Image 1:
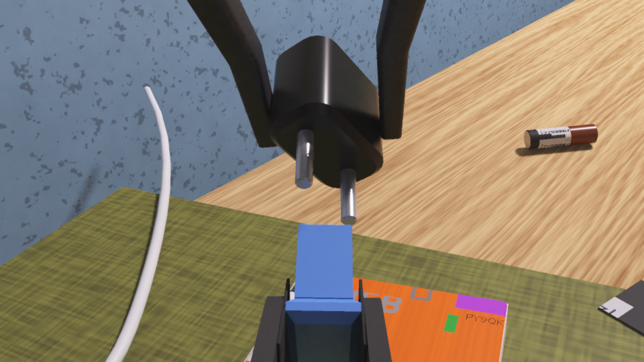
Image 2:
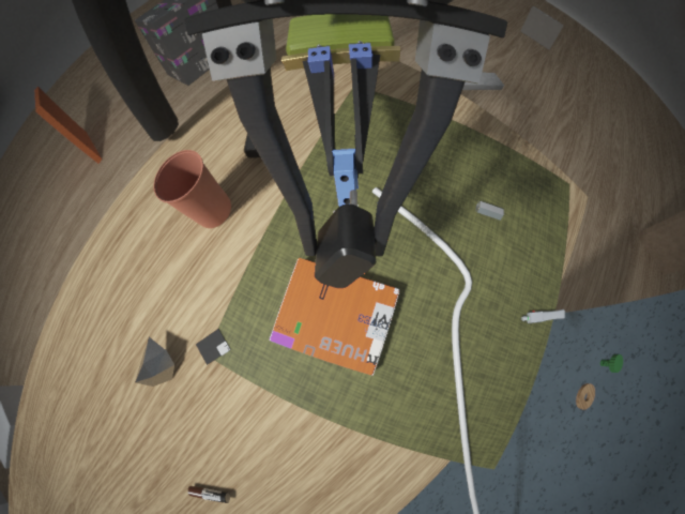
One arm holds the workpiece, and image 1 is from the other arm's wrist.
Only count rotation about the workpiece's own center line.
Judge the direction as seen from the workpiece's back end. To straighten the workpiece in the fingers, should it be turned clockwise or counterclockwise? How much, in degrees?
counterclockwise, 31°
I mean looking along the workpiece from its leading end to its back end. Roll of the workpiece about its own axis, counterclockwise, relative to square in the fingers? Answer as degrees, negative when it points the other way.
31
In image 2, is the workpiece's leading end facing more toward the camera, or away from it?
away
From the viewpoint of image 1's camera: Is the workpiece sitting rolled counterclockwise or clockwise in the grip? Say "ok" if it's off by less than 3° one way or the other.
counterclockwise
